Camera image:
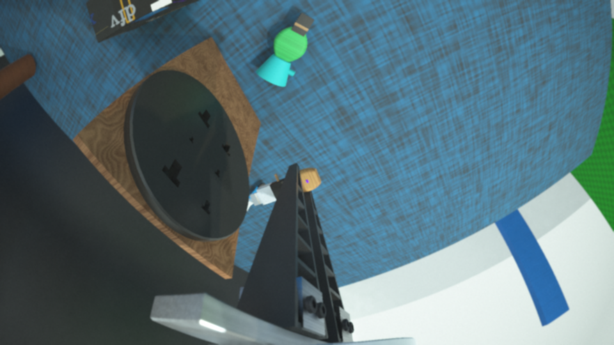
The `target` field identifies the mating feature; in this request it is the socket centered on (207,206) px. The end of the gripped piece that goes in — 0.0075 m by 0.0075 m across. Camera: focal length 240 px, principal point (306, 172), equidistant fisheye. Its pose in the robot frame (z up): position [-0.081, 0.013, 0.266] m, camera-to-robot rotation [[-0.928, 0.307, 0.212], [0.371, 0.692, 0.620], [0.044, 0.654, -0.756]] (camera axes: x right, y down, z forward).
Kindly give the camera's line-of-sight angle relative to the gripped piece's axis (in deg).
62
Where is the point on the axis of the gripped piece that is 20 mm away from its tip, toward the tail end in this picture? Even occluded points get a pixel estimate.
(281, 188)
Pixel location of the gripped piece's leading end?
(254, 198)
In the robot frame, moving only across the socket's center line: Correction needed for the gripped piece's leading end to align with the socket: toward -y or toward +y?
-y
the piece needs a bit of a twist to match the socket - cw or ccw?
ccw
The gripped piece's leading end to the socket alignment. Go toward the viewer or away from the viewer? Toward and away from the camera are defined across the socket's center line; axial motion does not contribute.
toward
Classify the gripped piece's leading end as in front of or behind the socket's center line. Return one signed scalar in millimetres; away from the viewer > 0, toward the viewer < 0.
21.5
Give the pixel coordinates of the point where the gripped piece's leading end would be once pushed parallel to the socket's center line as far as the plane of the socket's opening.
(227, 206)
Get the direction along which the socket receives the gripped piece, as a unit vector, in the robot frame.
[1.00, 0.00, 0.00]
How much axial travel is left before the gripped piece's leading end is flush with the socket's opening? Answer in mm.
21.6 mm
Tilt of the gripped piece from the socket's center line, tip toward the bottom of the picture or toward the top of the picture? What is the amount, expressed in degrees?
2° down
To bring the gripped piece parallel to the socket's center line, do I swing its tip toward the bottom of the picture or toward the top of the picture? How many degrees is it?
2° up
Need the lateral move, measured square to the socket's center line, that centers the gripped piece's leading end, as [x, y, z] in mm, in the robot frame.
[0.0, -17.3, 13.5]
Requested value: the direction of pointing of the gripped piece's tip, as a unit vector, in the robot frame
[1.00, 0.04, 0.00]
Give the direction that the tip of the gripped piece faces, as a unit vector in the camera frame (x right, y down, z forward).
[-0.91, 0.33, 0.24]
